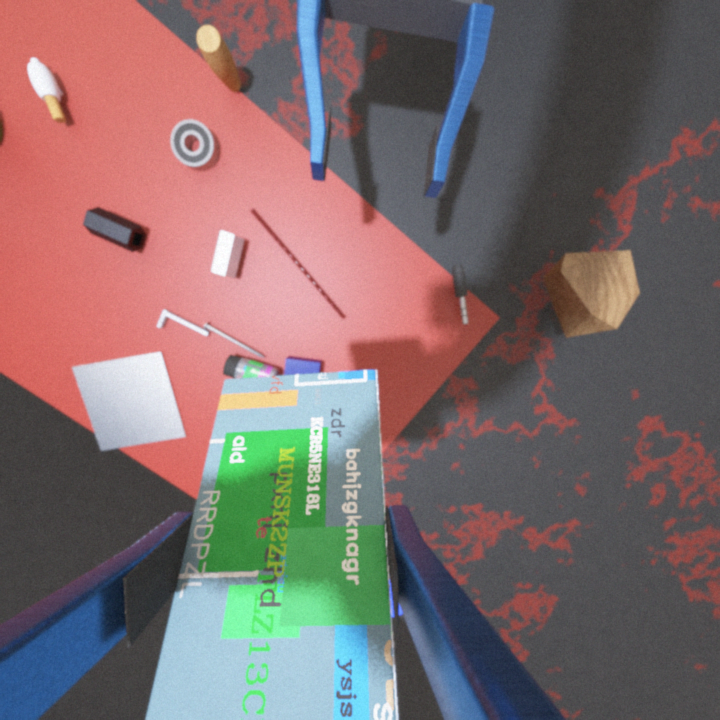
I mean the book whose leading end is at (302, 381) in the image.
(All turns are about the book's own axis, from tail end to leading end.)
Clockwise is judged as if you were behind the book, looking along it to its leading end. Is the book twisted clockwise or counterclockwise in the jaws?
counterclockwise
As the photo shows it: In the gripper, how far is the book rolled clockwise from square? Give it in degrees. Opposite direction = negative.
-3
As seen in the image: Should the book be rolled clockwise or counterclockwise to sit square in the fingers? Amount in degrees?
clockwise, 3°
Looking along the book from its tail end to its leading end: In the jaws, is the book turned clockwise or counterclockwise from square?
counterclockwise
